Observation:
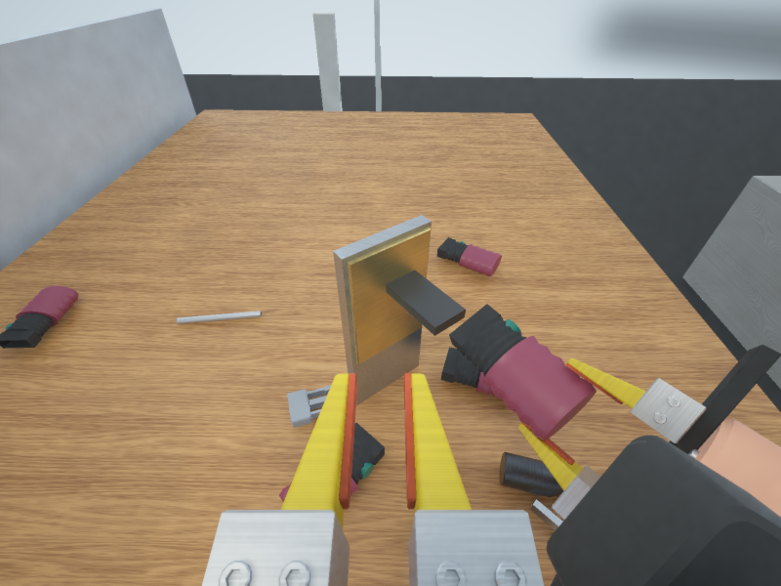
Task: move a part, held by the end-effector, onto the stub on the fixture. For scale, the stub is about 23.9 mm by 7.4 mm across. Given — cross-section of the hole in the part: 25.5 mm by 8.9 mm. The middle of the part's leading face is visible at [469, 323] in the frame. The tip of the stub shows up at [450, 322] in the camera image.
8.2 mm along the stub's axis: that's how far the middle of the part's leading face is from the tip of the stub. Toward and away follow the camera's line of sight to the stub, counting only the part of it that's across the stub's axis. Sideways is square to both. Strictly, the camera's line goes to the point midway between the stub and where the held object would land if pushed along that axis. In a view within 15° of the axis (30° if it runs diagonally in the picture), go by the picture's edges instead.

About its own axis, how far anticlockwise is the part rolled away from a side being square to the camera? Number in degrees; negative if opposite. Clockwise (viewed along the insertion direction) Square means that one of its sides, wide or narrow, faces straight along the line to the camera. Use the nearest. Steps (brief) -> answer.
Across its leading end, its midline runs from [450, 339] to [488, 308]
Square to the camera, that would run from [452, 342] to [486, 305]
So it's rolled about 17° clockwise
Answer: -17
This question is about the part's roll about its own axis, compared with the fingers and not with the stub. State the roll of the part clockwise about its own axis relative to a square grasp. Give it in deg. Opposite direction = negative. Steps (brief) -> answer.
Across its leading end, its midline runs from [450, 339] to [488, 308]
Square in the fingers, that would run from [453, 343] to [485, 304]
So it's rolled about 26° clockwise
Answer: 26
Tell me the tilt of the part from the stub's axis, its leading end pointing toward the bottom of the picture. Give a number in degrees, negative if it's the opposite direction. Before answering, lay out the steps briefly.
Leading end at [469, 323]
50 mm back along its center line: [540, 388]
If it were straight, that would be at [544, 384]
The difference has a component of 5.7 px toward the bottom of the picture
At about 2.08 px/mm, that's 5.7 / 2.08 = 2.7 mm
Its back end leans asin(2.7 / 50) = 3° that way, so its leading end points toward the top of the picture
Answer: -3
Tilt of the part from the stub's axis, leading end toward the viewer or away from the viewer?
away
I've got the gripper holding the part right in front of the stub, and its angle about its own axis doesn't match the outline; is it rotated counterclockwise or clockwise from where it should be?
It's rotated 20° counterclockwise from where it should be.
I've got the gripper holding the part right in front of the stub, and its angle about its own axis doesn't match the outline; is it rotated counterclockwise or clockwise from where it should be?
It's rotated 20° counterclockwise from where it should be.
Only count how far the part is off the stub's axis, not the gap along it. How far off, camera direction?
2.7 mm too far from the camera.
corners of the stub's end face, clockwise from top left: [435, 327], [466, 308], [464, 317], [434, 336]
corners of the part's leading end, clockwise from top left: [448, 334], [487, 303], [488, 314], [451, 344]
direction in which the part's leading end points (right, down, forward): [-0.55, -0.57, 0.61]
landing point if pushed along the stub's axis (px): [458, 315]
